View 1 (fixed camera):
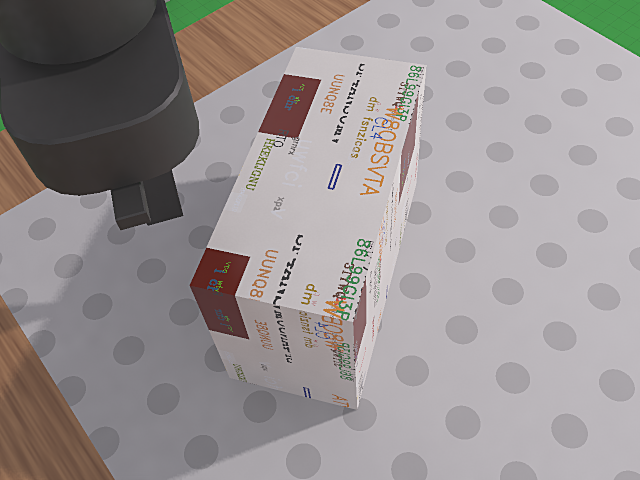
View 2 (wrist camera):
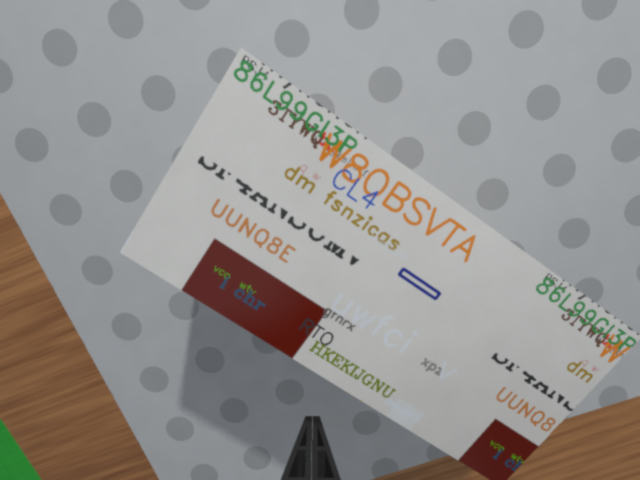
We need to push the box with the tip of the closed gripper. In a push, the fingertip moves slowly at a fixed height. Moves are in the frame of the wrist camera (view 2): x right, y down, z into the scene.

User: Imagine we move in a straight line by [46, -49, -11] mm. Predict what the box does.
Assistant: It slides, and turns counterclockwise by about 30° (seen from above).
